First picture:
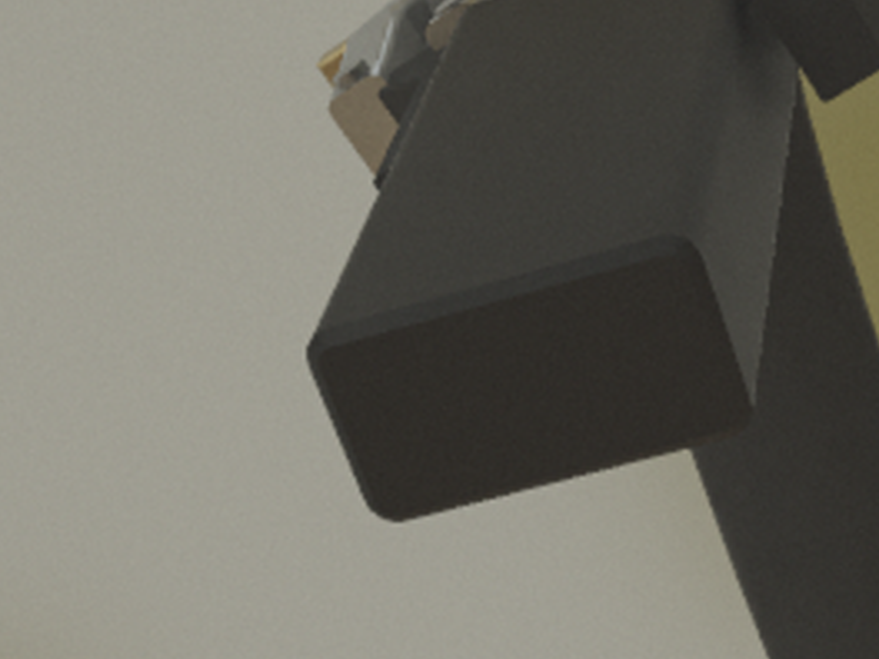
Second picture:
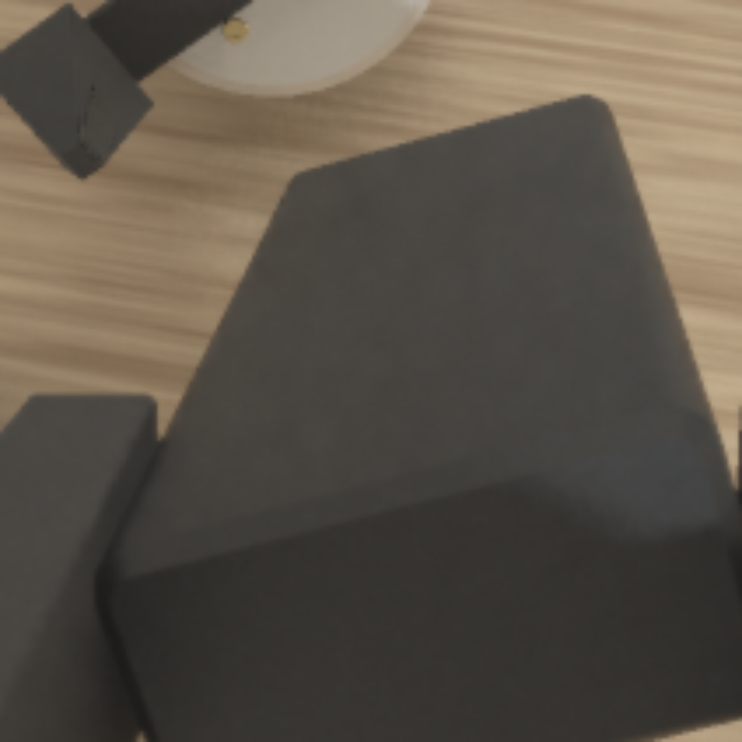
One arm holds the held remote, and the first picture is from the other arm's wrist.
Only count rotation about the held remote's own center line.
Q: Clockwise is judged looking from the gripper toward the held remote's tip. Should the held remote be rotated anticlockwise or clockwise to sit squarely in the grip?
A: Clockwise

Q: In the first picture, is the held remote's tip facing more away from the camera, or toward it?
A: Toward
